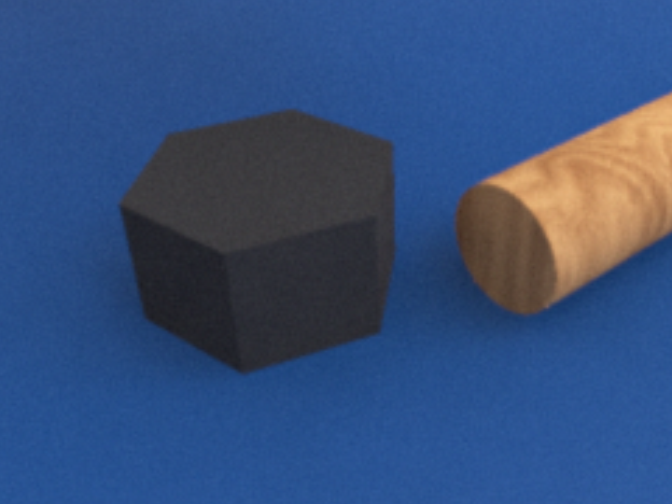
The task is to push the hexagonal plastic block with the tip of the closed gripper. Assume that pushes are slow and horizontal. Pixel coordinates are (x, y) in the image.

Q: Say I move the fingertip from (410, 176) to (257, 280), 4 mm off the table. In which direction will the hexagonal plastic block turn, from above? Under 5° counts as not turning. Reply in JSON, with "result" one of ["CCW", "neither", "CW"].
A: {"result": "neither"}
